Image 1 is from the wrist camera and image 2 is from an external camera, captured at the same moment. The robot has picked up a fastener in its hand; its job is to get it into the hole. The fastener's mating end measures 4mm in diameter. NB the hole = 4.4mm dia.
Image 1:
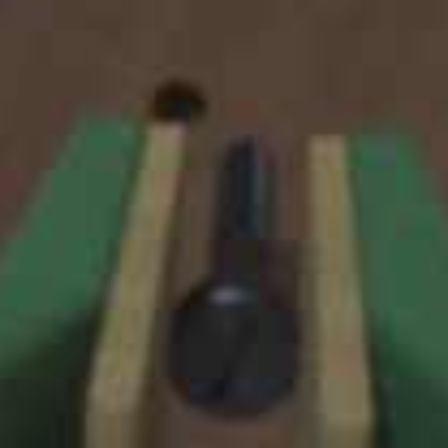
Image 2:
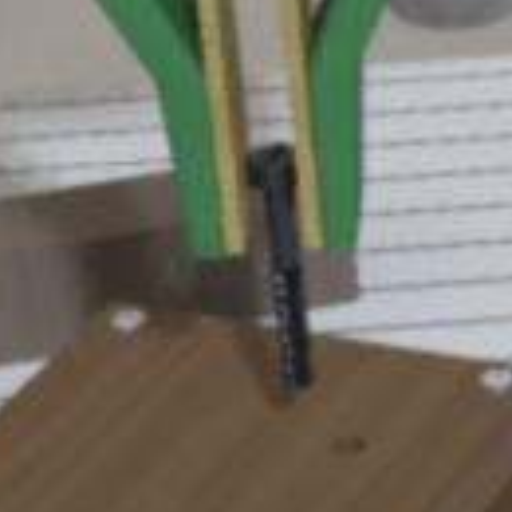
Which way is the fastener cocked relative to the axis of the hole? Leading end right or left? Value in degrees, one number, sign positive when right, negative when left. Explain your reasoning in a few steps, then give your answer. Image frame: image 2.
Leading end at (299,382)
30 mm back along its center line: (276,168)
If it were straight, that would be at (276,168)
The difference has a component of 0.1 px right
At about 8.36 px/mm, that's 0.1 / 8.36 = 0.0 mm
Its back end leans asin(0.0 / 30) = 0° that way
=> 0
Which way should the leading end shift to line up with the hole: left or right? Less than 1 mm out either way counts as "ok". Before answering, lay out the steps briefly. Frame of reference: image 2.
Leading end at (299,382), hole at (348,445)
Gap along the axis ≈ 9.1 mm
Pushed straight in, it lands at (305,445)
Its miss has a component of 42.4 px left
Scale that way ≈ 8.06 px/mm
Offset = 42.4 / 8.06 = 5.3 mm
=> right
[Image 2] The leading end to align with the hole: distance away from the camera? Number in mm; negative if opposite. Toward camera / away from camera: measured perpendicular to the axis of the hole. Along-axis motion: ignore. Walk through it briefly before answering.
Image 2: leading end at (299,382), hole at (348,445)
Image 1: leading end at (246,163), hole at (178,108)
Let g be the gap along the axis, d the offset away from image 2's camera, and s the offset to the right in image 2
s ≈ -5.3 mm
In image 2 it looks 8.5 mm out along the axis: 0.86 g + 0.52 d = 8.5
In image 1 it looks 2.9 mm out along the axis: 0.3 g + 0.93 d + 0.22 s = 2.9
Solving: g = 9.0 mm, d = 1.5 mm
=> -1.5
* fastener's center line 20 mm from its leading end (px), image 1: (239,274)
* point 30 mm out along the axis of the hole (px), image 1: (150,259)
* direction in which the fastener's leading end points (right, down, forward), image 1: [0.02, -0.17, 0.99]
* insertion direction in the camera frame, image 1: [0.02, -0.16, 0.99]
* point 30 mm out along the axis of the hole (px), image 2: (327,235)
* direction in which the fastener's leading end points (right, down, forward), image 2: [0.03, 0.92, 0.39]
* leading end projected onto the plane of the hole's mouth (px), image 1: (249,123)
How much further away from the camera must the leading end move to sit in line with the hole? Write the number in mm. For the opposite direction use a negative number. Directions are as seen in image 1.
-0.5
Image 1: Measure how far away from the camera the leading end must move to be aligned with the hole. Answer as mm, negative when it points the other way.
-0.5
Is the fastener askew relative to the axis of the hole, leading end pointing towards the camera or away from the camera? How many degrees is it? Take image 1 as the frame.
0°
